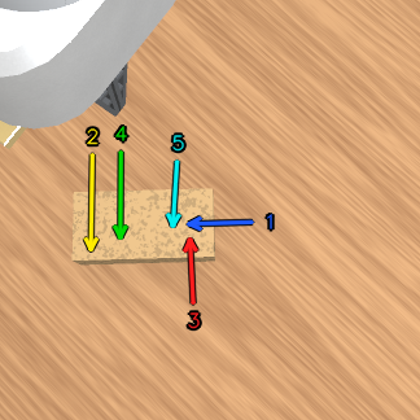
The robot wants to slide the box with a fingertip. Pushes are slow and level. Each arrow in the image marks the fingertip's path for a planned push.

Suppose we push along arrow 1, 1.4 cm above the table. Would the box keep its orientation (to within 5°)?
Yes
